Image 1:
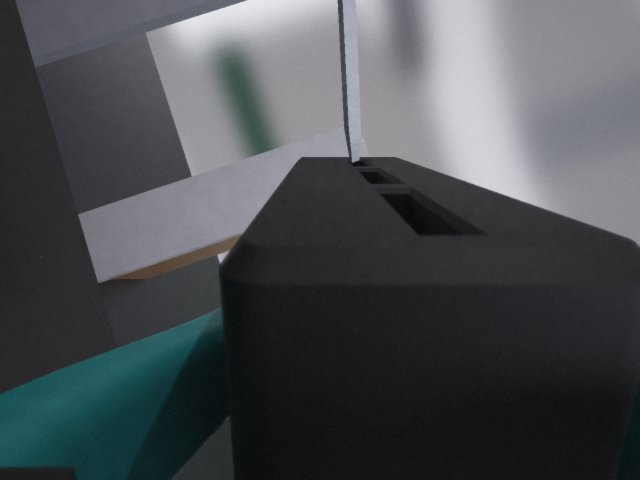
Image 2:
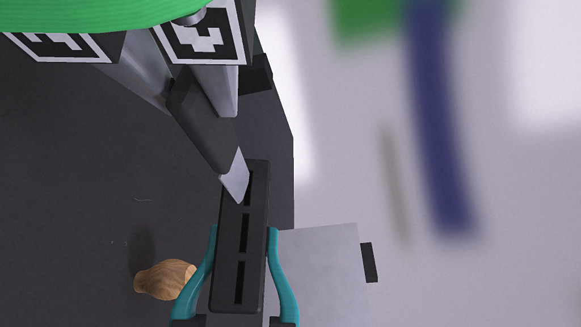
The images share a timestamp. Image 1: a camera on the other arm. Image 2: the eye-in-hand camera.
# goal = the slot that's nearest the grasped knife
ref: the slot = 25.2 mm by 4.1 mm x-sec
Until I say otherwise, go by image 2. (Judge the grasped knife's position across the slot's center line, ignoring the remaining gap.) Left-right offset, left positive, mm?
1.7 mm

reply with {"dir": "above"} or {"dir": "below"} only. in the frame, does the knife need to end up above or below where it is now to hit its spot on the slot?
{"dir": "above"}

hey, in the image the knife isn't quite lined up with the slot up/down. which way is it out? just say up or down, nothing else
down

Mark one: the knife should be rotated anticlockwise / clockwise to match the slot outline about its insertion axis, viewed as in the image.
anticlockwise

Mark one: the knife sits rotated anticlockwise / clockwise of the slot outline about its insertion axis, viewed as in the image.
clockwise

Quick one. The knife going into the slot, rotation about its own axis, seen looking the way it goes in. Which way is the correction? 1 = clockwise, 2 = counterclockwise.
2

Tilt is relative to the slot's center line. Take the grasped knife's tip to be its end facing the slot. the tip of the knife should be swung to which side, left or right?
left

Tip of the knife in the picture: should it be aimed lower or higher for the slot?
higher

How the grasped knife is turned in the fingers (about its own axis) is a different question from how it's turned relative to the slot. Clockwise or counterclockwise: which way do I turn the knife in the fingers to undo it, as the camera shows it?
counterclockwise

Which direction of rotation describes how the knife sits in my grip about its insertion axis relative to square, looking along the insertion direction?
Clockwise

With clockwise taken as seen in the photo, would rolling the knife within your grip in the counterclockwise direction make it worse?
No
